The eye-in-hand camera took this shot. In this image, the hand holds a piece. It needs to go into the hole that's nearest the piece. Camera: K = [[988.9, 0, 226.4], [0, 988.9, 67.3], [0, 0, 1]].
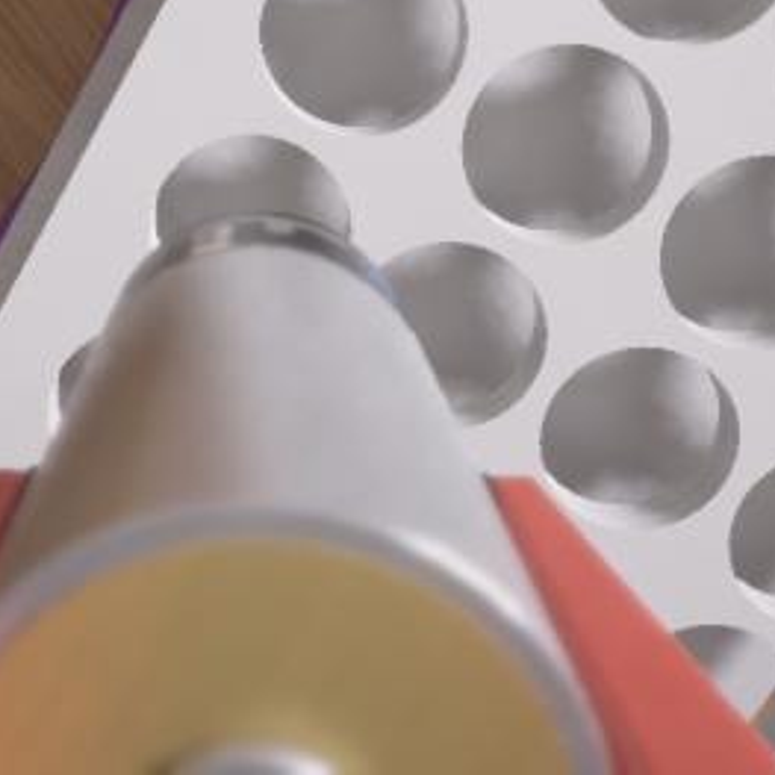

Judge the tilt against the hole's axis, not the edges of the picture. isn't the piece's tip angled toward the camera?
no
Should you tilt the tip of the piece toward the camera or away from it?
toward
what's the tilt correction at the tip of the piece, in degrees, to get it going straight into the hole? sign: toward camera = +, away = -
+5°
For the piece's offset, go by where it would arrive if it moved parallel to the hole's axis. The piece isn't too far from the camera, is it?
No, it isn't.
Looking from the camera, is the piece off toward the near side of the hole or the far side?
Near side
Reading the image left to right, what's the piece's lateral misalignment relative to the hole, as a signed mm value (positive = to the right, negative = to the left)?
+1.0 mm
